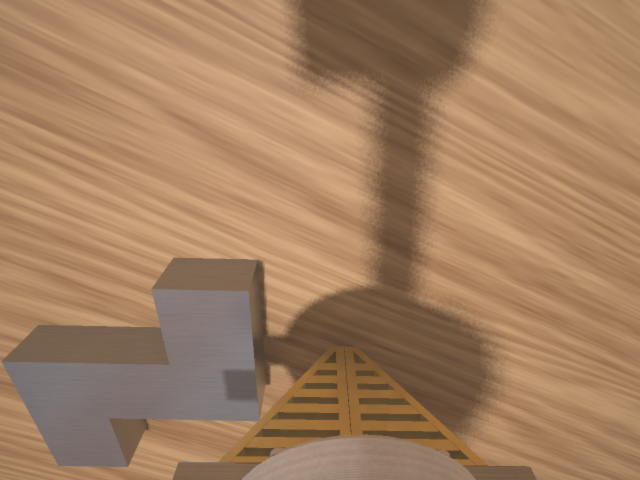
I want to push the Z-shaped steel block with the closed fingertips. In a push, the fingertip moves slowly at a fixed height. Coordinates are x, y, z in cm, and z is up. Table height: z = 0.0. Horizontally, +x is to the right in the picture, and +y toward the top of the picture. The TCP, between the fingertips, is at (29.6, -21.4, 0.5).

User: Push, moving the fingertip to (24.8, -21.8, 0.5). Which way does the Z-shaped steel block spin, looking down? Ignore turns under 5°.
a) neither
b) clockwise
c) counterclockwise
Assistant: a

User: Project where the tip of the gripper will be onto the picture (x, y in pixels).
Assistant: (212, 360)

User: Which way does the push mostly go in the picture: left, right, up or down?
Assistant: left

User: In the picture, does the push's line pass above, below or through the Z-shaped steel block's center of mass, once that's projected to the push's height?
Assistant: Through it
